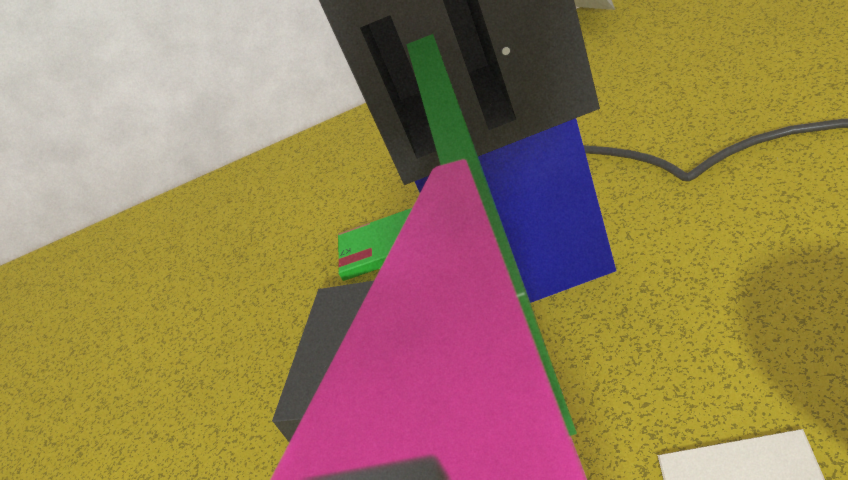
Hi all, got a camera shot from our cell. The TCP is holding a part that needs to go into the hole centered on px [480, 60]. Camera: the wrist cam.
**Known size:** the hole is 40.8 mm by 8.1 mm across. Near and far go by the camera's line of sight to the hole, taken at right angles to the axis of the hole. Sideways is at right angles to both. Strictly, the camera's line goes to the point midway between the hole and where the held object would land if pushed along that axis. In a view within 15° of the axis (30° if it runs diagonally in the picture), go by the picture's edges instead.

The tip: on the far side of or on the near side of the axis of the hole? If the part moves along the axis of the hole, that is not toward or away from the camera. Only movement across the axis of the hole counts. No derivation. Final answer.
Far side
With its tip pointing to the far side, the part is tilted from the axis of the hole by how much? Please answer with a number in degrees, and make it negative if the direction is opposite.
-2.6
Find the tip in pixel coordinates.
[444, 104]
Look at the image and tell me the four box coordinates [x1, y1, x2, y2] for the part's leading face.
[406, 33, 478, 167]
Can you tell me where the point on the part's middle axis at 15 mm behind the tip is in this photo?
[454, 135]
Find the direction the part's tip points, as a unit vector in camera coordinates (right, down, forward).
[-0.14, -0.63, 0.76]
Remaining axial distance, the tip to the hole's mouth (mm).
5 mm
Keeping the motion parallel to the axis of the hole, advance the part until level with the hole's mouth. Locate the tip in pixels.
[441, 97]
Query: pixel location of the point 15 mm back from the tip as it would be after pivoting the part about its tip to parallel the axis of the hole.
[454, 132]
